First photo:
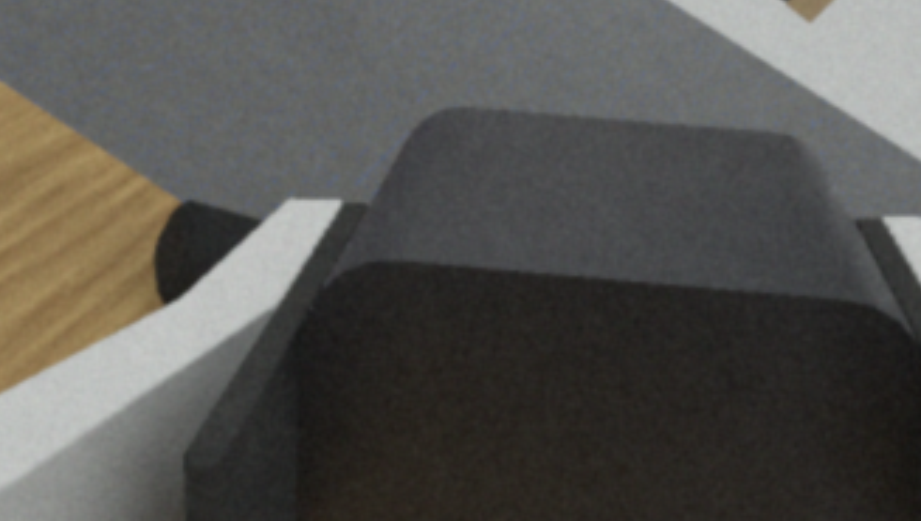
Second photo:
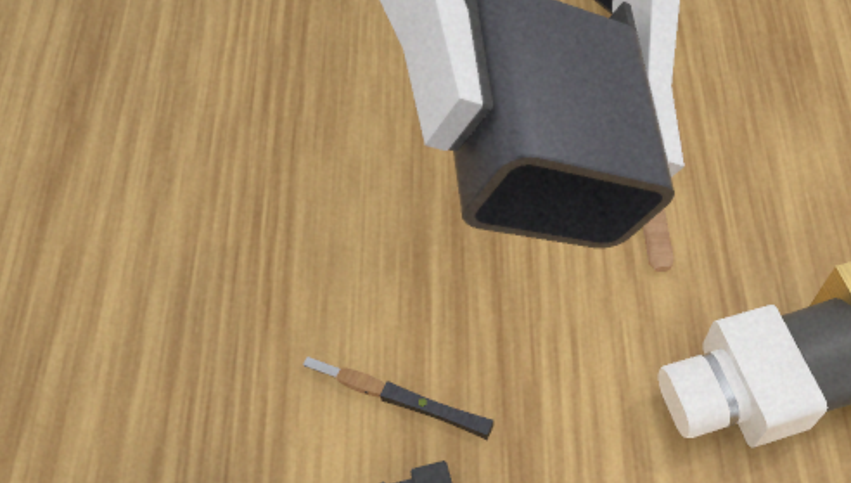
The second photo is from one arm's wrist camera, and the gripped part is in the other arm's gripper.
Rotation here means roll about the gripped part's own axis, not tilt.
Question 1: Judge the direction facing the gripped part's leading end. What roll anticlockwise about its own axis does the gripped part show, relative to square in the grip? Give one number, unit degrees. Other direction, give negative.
3

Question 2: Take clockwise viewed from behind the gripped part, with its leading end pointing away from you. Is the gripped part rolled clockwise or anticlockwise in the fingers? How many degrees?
Clockwise, 3 deg

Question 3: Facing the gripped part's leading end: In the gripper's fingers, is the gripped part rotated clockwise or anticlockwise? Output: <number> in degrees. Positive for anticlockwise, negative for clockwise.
3
